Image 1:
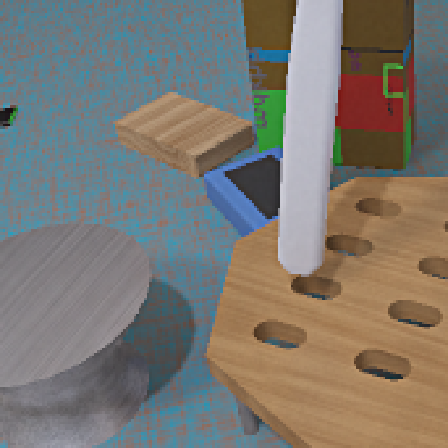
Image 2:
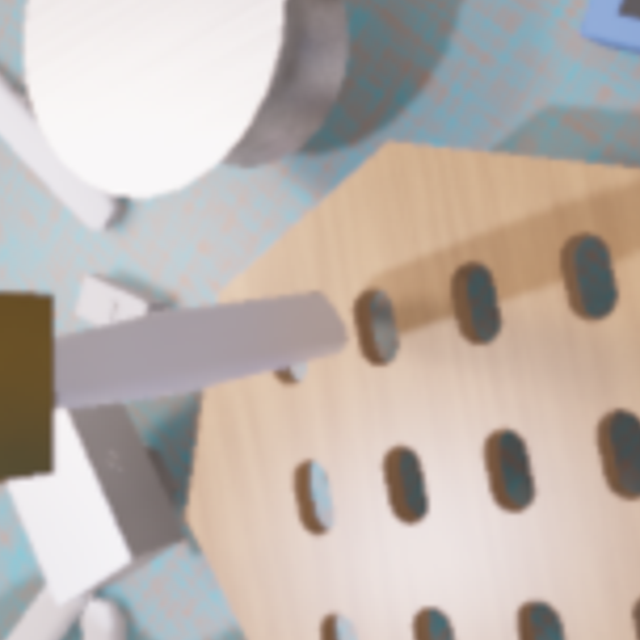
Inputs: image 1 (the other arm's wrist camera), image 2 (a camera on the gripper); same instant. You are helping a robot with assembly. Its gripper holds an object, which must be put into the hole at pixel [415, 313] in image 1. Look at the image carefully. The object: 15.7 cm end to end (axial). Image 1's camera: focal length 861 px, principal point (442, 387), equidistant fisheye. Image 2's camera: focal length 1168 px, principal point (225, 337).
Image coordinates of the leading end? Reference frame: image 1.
(299, 270)
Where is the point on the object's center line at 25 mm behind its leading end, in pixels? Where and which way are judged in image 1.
(304, 191)
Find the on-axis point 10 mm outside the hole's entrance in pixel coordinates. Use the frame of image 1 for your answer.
(414, 285)
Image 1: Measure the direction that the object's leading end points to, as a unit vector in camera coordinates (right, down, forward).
[-0.15, 0.75, 0.65]
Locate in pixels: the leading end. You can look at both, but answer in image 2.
(332, 321)
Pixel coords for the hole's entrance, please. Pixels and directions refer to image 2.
(405, 485)
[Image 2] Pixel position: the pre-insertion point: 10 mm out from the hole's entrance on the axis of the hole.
(379, 492)
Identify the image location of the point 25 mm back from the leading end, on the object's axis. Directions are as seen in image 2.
(275, 332)
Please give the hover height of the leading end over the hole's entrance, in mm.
8.4
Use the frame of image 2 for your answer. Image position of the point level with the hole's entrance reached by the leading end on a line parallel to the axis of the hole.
(355, 320)
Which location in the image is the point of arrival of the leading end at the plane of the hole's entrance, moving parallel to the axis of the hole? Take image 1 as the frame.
(302, 293)
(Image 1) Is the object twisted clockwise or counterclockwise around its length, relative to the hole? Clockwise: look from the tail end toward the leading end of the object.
Counterclockwise
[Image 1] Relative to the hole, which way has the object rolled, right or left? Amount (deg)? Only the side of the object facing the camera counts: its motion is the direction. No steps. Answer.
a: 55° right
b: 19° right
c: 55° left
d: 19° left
b
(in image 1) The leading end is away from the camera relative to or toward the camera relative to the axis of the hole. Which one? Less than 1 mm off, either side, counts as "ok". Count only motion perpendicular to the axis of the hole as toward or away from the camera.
Away
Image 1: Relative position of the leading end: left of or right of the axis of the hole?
Left
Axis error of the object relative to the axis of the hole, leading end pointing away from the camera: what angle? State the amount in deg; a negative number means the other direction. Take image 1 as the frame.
-4
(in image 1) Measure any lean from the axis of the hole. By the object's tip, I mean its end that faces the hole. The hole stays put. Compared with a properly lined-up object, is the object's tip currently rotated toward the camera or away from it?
The tip is rotated 4° toward the camera.
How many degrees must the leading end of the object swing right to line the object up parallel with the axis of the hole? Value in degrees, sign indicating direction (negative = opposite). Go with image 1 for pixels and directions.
8
